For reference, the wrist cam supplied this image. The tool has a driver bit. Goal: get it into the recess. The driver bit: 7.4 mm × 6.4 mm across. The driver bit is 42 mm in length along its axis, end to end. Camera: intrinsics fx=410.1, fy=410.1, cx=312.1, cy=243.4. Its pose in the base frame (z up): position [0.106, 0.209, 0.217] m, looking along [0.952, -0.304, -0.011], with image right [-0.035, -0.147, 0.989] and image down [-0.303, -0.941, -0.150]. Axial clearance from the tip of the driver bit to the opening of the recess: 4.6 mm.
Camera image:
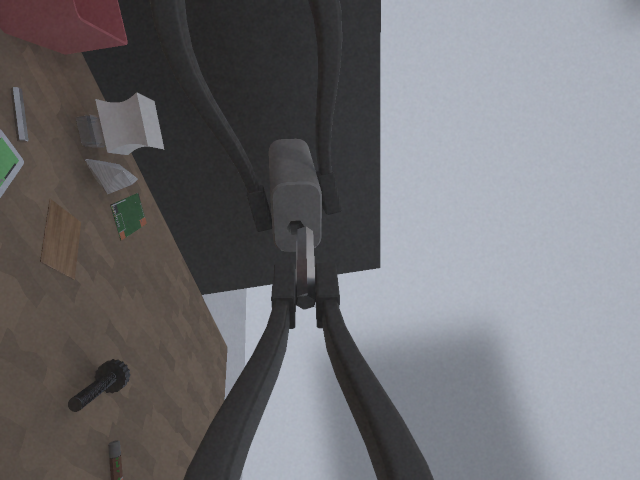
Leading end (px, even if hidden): (304, 233)
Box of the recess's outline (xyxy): [287, 220, 304, 234]
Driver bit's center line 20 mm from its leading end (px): (305, 262)
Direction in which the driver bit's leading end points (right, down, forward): [-0.02, -0.56, 0.83]
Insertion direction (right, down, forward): [-0.10, -0.53, 0.84]
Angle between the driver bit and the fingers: 0.0°
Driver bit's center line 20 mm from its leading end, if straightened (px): (309, 260)
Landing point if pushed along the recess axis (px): (303, 227)

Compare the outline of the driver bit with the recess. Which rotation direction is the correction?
Clockwise

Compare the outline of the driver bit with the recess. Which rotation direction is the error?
Counterclockwise

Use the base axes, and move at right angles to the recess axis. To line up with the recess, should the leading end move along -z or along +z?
-z

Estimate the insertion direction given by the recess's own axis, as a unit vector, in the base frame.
[0.96, 0.26, -0.03]

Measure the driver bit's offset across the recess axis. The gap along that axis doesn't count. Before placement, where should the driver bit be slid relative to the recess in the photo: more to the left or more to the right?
It should be slid more to the left.

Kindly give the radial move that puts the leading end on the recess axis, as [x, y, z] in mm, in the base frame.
[-0.3, 0.6, -3.3]

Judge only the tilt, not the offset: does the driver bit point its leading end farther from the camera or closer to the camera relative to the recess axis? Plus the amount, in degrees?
0.9° closer

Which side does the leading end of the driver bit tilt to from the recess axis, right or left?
Right

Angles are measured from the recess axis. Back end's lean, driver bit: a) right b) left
b
